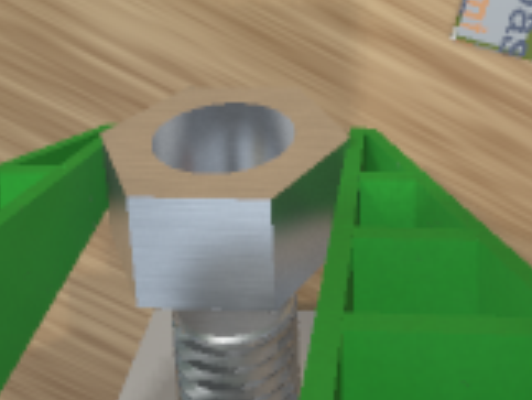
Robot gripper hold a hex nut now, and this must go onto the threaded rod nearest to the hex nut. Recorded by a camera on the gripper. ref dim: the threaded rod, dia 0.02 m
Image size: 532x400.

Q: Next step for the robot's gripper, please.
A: It's lined up and straight, so guide it straight on.
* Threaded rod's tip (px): x=234, y=293
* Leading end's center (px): x=230, y=236
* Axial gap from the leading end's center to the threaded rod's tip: 10 mm
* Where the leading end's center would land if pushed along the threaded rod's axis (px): x=233, y=293
